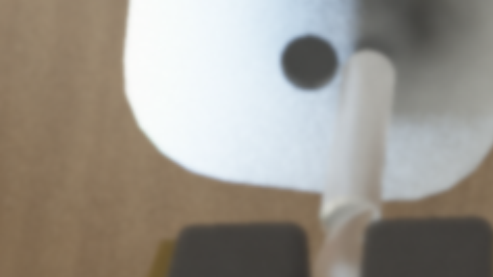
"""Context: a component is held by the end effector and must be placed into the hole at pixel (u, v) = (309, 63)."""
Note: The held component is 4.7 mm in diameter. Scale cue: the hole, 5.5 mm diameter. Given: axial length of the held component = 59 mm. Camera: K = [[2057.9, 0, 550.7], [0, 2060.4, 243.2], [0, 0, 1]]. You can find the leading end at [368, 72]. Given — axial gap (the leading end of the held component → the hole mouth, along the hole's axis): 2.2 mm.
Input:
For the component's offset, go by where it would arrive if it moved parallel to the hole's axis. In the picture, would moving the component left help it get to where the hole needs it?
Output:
Yes

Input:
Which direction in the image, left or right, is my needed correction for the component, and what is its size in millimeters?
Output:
Left, 5 mm

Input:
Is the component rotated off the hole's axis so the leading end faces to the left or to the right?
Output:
right

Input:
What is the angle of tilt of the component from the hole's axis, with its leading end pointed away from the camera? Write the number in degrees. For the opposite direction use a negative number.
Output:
-10
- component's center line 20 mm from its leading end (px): [354, 183]
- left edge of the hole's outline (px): [278, 60]
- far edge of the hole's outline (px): [307, 92]
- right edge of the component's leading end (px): [389, 74]
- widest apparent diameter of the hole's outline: 61 px
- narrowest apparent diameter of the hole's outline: 58 px
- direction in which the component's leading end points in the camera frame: [-0.02, -0.52, 0.85]
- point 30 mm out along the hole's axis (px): [296, 171]
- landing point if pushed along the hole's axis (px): [368, 65]
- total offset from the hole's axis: 5 mm
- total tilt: 11°
